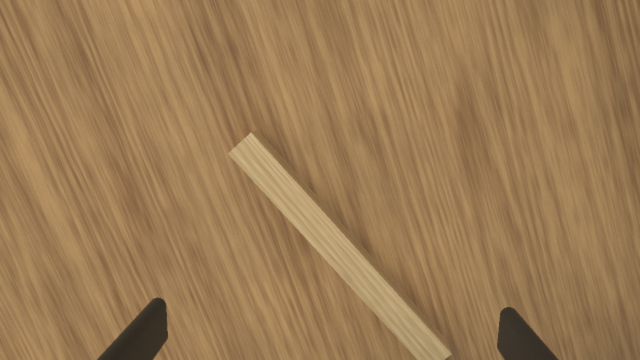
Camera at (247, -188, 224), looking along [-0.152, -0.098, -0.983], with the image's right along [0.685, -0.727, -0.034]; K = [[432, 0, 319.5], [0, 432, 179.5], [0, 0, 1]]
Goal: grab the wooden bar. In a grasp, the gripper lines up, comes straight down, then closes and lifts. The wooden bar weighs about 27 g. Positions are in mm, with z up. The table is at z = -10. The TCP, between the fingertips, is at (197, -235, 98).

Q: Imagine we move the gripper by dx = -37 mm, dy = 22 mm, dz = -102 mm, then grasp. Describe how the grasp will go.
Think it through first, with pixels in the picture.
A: Open fingertips: (165, 246) and (350, 250)
Their height above the table: 6 mm
Way in: a finger hits the wooden bar at (355, 269).
Answer: A finger hits the wooden bar on the way in.
